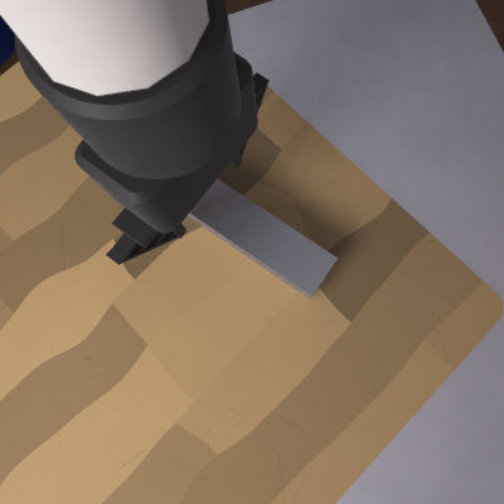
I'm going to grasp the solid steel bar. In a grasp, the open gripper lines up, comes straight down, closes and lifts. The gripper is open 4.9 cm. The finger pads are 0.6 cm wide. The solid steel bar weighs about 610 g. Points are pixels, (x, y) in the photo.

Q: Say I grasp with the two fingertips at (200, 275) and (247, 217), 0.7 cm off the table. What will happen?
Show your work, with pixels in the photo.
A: Way in: a finger hits the solid steel bar at (251, 214).
Answer: A finger hits the solid steel bar on the way in.
